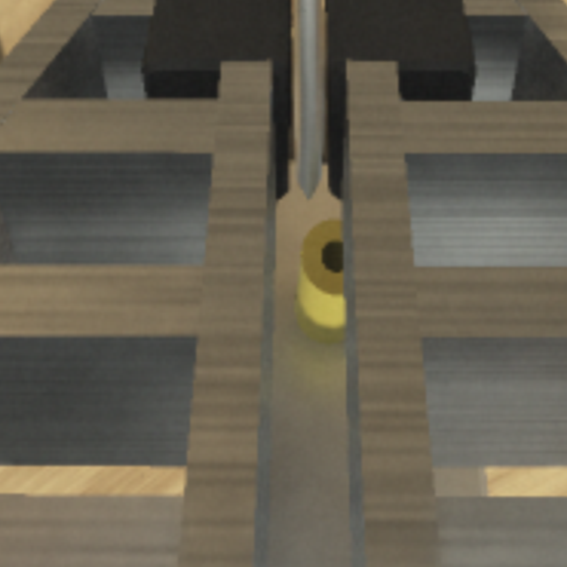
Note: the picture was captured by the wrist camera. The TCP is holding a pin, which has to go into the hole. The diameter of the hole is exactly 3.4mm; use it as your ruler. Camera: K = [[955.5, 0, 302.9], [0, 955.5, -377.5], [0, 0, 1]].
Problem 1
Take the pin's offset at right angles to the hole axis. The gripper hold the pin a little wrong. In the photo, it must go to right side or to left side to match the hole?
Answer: Right side
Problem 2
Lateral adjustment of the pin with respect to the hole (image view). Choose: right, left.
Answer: Right
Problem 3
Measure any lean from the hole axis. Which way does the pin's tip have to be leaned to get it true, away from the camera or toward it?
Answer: Away
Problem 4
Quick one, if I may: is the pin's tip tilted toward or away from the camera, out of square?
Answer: Toward
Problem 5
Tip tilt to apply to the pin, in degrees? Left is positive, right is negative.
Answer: +5°
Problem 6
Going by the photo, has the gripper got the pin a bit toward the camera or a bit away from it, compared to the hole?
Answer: A bit away from the camera, 2.4 mm.
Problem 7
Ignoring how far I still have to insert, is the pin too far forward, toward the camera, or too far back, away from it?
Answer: It's too far back.
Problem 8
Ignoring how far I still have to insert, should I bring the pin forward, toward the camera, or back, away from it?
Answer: I should bring it forward.
